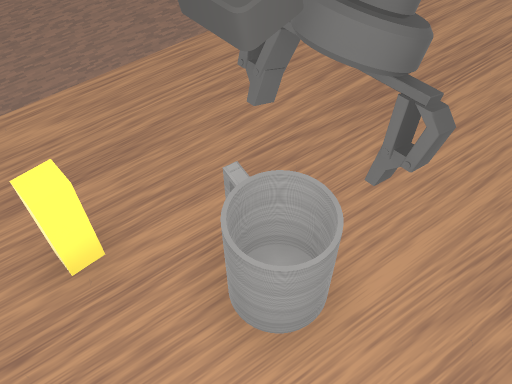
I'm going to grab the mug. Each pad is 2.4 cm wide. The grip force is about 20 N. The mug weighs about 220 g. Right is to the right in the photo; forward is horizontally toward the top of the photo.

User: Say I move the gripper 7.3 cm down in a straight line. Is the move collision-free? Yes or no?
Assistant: Yes
